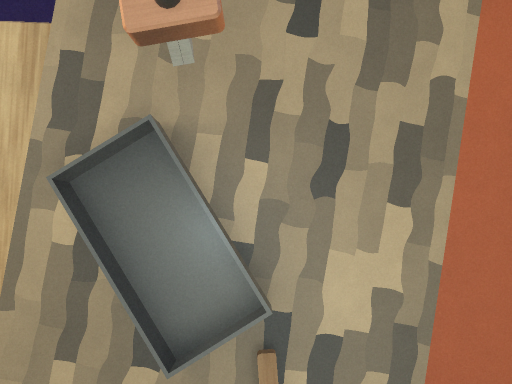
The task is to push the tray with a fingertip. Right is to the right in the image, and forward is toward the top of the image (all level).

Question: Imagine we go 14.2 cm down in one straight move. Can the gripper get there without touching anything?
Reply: Yes.
